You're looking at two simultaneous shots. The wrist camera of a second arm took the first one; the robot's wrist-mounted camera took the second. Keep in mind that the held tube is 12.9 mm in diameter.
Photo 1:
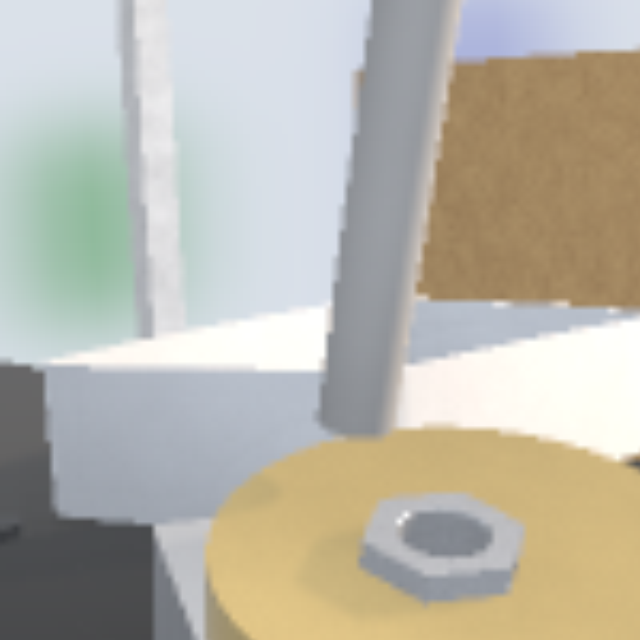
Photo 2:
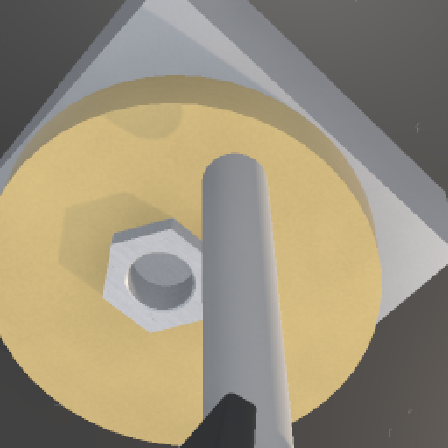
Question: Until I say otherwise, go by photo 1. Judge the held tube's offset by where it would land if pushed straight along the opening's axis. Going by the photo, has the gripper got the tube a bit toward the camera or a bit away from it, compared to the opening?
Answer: A bit away from the camera, 26.2 mm.
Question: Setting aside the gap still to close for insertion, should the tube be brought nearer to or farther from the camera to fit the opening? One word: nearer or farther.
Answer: nearer
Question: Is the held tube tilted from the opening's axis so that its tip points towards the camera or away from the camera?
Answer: Towards
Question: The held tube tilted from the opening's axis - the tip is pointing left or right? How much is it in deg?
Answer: Left, 3.3°
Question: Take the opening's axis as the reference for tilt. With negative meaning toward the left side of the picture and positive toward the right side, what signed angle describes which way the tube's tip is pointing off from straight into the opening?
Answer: -3.3°
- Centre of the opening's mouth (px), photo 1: (444, 532)
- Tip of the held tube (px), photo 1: (356, 421)
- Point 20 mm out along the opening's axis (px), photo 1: (457, 418)
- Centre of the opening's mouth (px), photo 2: (160, 282)
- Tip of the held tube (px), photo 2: (235, 183)
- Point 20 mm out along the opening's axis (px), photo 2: (152, 334)
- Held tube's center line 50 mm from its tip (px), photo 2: (242, 331)
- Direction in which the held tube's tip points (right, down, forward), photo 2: [-0.08, -0.65, 0.76]
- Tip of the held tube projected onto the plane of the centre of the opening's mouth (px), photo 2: (235, 173)
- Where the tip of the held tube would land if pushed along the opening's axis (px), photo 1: (354, 444)
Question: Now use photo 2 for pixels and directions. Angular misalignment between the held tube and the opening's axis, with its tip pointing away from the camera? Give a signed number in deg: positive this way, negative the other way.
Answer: -1.8
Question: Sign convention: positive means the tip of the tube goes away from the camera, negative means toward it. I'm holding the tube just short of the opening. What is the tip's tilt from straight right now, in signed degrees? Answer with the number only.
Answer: -1.8
